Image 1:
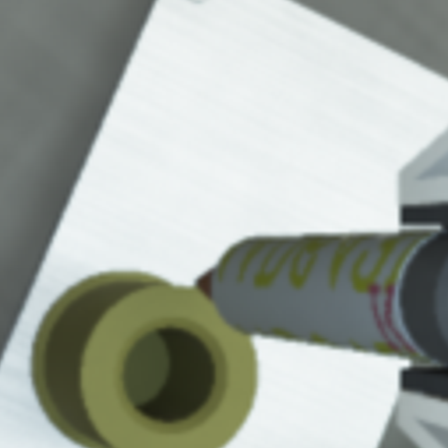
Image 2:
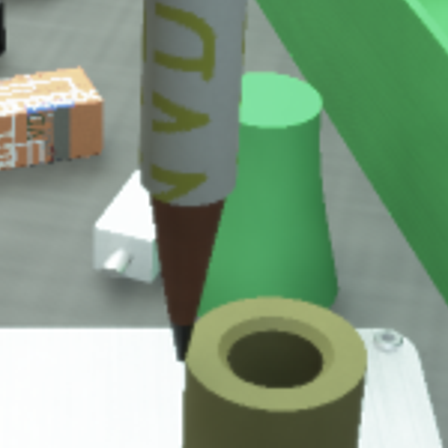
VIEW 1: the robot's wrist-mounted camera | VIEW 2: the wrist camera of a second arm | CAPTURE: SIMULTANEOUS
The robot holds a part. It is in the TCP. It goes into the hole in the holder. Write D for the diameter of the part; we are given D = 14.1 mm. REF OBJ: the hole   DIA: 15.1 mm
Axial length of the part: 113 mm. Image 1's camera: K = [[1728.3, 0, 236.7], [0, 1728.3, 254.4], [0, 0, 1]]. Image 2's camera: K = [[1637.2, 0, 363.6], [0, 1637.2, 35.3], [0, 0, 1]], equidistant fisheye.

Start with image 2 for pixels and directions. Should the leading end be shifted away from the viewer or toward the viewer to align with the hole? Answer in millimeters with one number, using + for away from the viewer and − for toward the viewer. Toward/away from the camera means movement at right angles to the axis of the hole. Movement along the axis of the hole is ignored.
+4
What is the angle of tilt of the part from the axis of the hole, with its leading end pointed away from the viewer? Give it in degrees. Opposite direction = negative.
0
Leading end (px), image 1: [197, 282]
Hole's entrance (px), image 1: [171, 375]
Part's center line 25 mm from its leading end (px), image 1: [242, 285]
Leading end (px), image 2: [181, 359]
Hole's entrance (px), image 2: [276, 351]
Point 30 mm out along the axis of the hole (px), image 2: [287, 190]
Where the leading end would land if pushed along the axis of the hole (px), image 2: [181, 360]
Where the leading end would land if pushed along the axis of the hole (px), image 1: [196, 282]
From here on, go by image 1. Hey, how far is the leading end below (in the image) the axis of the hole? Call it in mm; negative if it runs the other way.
-15
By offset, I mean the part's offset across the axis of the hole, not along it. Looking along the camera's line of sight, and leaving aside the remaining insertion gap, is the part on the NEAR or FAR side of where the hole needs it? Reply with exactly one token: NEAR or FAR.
FAR
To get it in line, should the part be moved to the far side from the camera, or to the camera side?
To the camera side, 2 mm.
